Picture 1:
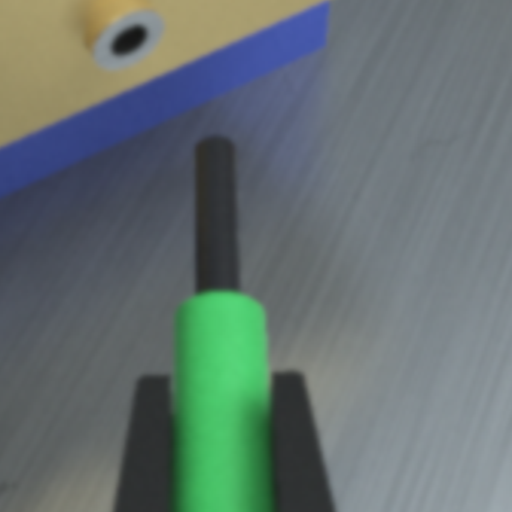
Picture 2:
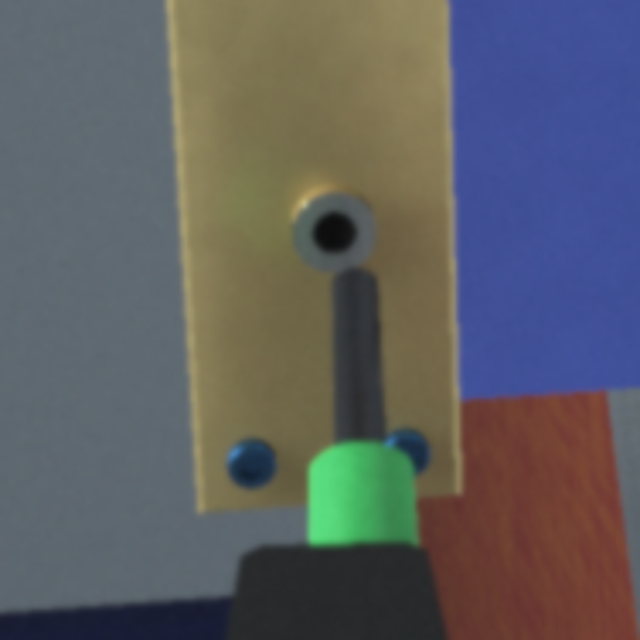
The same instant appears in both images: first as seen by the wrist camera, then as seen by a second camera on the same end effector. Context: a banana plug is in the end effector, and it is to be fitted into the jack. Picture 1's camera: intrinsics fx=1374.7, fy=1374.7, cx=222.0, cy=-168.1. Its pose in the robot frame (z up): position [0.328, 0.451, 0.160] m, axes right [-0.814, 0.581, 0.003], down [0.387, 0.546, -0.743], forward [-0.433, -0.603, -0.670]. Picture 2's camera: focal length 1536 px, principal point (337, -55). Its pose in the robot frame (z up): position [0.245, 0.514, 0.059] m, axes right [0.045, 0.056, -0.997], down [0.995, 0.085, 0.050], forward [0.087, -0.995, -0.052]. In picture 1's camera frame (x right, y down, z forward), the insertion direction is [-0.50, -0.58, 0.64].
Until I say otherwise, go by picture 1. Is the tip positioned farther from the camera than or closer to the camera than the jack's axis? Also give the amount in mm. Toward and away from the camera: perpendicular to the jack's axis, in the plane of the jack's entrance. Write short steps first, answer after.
Picture 1: tip at (215, 144), jack at (129, 40)
Picture 2: tip at (354, 277), jack at (334, 232)
Let g be the gap along the axis, d the offset away from picture 1's camera, and s the offset to the right in picture 1
s ≈ 1.3 mm
In picture 1 it looks 12.6 mm out along the axis: 0.81 g + 0.58 d = 12.6
In picture 2 it looks 1.0 mm across the axis (right is positive): 0.98 d - 0.22 s = 1.0
Solving: g = 14.6 mm, d = 1.3 mm
Answer: 1.3 mm farther
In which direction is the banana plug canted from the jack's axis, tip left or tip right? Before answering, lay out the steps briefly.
Tip at (215, 144)
30 mm back along its center line: (222, 459)
If it were straight, that would be at (401, 417)
The difference has a component of 170.2 px left
At about 12.96 px/mm, that's 170.2 / 12.96 = 13.1 mm
Its rear end leans asin(13.1 / 30) = 26° that way, so its tip points right
Answer: right
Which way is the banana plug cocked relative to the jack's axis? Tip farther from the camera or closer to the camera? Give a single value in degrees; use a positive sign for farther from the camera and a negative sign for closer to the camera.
+13
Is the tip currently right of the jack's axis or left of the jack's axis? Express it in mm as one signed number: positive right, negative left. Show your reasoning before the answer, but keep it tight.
Tip at (215, 144), jack at (129, 40)
Gap along the axis ≈ 14.6 mm
Pushed straight in, it lands at (143, 39)
Its miss has a component of 12.6 px right
Scale that way ≈ 10.05 px/mm
Offset = 12.6 / 10.05 = 1.3 mm
Answer: +1.3
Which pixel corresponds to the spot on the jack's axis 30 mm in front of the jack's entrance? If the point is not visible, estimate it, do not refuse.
(288, 277)
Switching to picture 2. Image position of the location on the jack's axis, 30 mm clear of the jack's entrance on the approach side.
(358, 381)
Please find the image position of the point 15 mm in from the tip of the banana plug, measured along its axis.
(360, 435)
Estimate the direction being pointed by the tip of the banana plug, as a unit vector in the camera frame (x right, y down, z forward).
[-0.02, -0.63, 0.77]
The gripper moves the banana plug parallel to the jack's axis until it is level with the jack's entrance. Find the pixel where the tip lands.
(342, 215)
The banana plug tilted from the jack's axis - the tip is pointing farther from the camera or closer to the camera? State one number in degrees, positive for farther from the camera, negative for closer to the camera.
-28
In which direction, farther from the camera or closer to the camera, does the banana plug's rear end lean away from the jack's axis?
farther
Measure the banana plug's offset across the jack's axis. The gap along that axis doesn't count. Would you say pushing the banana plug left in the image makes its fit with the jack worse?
No
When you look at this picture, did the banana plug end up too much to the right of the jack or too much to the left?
right
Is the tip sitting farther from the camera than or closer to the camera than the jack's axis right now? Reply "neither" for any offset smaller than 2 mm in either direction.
neither
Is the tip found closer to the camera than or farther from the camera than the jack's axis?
closer
